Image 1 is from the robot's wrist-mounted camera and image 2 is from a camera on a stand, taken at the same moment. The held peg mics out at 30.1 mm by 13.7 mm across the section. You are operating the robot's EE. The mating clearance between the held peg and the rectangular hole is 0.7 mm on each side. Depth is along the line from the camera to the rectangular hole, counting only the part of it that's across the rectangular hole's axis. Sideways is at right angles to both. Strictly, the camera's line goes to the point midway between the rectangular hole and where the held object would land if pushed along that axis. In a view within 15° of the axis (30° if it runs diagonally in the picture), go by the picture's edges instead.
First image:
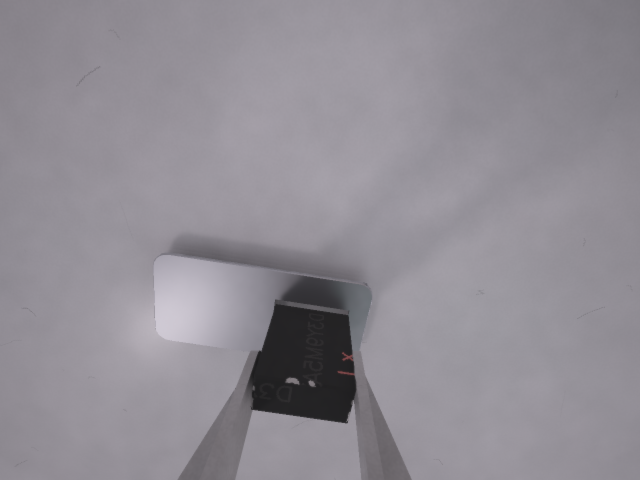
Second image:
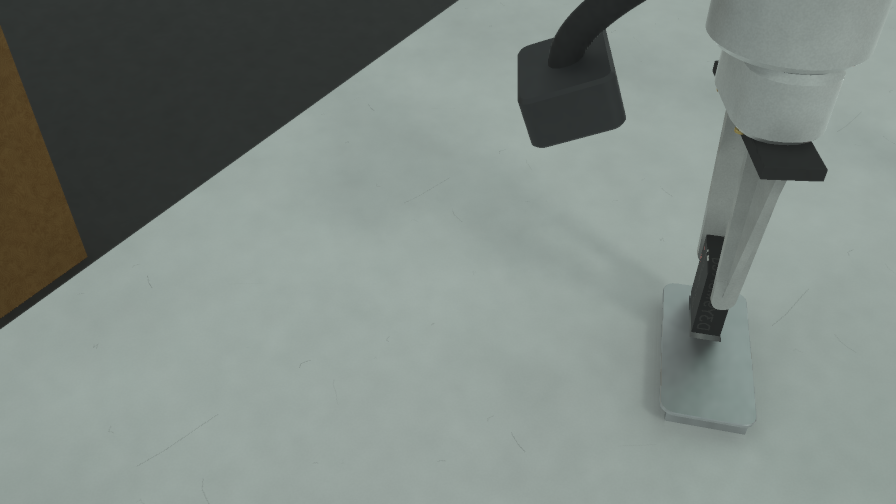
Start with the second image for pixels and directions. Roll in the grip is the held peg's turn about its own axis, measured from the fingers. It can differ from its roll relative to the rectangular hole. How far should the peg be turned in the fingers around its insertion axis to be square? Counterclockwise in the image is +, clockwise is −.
10°

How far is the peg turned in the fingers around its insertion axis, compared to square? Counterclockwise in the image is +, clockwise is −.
-10°
